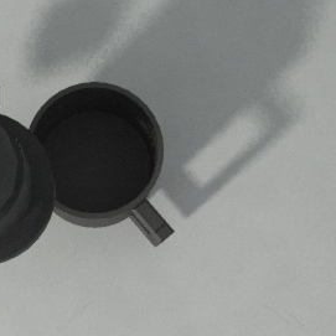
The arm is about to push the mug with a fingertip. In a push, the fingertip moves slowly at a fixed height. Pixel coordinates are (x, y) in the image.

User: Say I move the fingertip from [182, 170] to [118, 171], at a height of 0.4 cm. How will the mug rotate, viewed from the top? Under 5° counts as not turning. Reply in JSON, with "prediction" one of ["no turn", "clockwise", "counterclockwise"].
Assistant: {"prediction": "no turn"}

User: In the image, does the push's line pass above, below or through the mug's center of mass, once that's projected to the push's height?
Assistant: Through it
